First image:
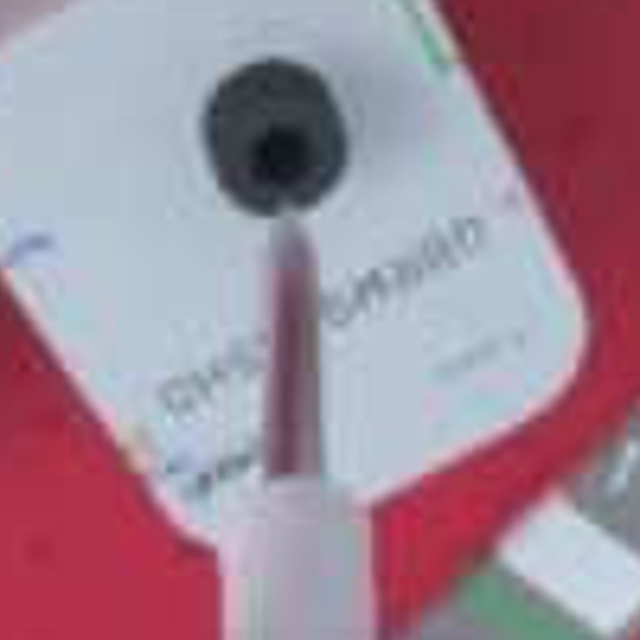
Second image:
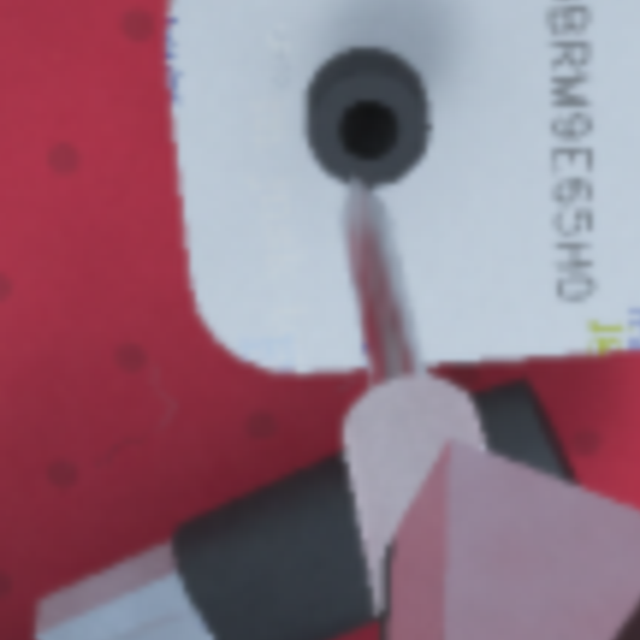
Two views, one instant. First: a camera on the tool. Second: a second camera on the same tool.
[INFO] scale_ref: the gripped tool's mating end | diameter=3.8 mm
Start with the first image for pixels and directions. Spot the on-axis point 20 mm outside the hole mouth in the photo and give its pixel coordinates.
(341, 315)
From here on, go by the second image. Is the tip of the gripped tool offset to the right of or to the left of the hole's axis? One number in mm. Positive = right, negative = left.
-1.3
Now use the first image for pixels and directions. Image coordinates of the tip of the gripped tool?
(288, 204)
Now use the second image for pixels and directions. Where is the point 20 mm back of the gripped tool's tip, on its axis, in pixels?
(391, 343)
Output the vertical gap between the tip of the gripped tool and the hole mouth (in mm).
7.7 mm
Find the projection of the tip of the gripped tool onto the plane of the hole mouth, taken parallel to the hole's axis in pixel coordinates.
(351, 138)
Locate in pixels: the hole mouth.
(368, 130)
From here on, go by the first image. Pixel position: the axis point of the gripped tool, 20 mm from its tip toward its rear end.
(293, 420)
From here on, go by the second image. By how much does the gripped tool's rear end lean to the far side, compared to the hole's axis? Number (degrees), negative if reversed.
13
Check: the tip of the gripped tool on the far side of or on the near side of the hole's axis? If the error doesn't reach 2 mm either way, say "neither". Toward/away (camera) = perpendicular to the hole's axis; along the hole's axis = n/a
neither
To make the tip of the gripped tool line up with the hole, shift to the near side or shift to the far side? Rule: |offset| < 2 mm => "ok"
ok
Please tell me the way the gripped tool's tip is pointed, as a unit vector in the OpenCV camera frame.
[-0.15, -0.72, 0.67]
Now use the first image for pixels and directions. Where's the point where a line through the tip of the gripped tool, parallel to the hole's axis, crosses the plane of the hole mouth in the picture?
(266, 147)
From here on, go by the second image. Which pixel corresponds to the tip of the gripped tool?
(355, 175)
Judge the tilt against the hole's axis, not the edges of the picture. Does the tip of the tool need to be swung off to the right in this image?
Yes.
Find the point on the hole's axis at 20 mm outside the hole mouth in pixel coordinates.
(378, 232)
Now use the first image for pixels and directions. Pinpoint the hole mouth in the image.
(282, 158)
